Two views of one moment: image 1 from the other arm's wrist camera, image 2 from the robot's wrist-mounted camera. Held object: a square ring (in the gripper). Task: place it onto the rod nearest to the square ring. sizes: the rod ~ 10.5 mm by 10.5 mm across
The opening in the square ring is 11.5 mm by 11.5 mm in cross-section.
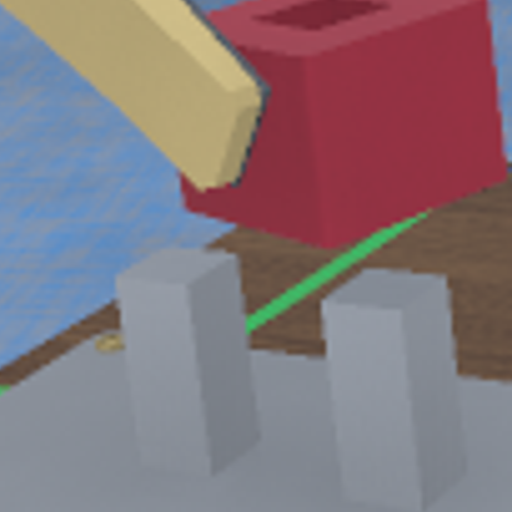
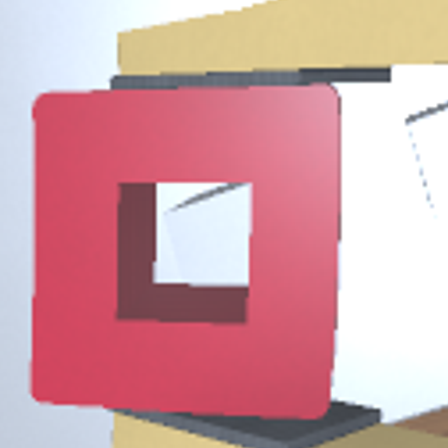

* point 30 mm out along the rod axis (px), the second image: [175, 288]
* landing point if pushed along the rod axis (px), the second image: [225, 213]
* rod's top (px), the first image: [383, 288]
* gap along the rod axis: 12.1 mm

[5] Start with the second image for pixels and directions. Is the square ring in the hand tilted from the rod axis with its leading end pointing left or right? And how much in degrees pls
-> 1° left
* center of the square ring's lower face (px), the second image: [211, 225]
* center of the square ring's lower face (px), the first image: [345, 195]
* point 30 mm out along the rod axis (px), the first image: [355, 32]
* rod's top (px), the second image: [220, 246]

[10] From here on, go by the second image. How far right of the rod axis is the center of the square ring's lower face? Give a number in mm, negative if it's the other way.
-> 0.5
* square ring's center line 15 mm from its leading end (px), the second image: [192, 244]
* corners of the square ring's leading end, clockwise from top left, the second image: [83, 90], [340, 83], [334, 365], [81, 355]
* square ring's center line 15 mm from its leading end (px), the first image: [328, 64]
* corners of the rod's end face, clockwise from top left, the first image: [320, 301], [368, 267], [446, 276], [400, 310]

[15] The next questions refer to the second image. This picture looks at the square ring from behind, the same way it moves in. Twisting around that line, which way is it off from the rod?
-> Clockwise.

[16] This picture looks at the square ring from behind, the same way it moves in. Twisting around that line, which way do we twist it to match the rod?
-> Counterclockwise.

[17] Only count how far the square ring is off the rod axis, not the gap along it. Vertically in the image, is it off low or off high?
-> High

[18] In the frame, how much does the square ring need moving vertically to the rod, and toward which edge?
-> 3.5 mm, toward the bottom edge
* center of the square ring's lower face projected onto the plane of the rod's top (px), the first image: [357, 297]
